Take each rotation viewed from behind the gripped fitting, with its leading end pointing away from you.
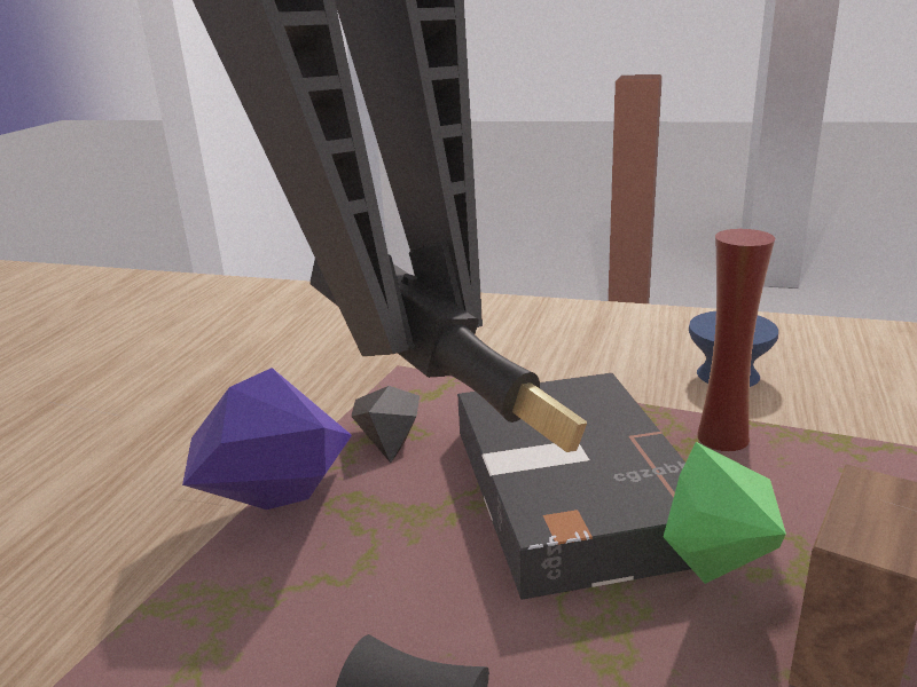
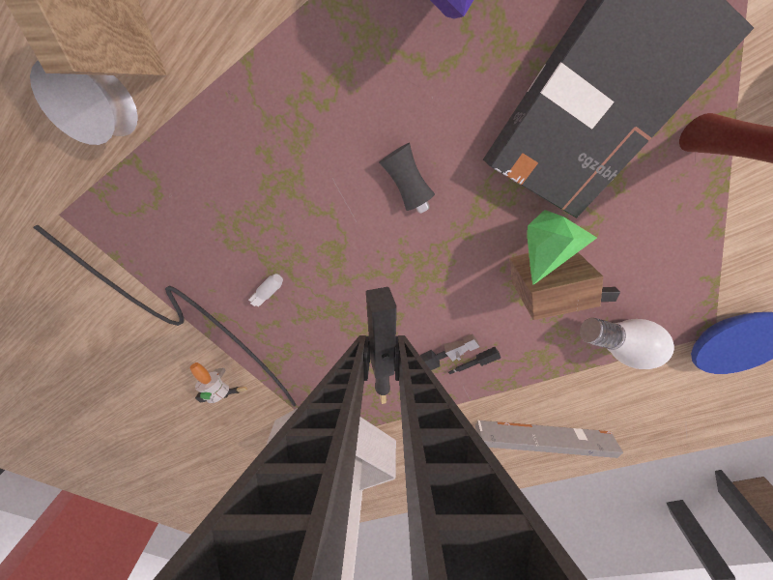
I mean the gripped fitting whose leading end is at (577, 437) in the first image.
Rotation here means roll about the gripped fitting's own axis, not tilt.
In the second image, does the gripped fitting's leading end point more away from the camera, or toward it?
away
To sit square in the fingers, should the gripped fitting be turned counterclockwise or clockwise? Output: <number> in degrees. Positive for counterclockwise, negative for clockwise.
-15
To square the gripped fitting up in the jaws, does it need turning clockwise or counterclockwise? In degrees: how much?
clockwise, 15 degrees
